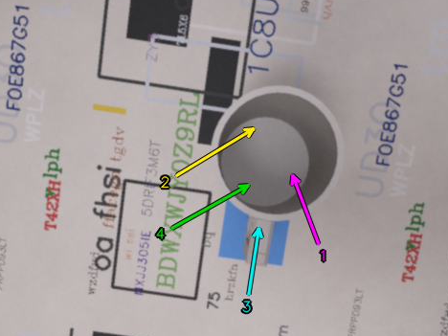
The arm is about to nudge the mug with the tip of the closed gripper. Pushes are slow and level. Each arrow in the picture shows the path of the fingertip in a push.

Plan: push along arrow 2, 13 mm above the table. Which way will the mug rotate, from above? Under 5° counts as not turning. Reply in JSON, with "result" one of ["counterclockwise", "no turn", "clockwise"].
{"result": "clockwise"}
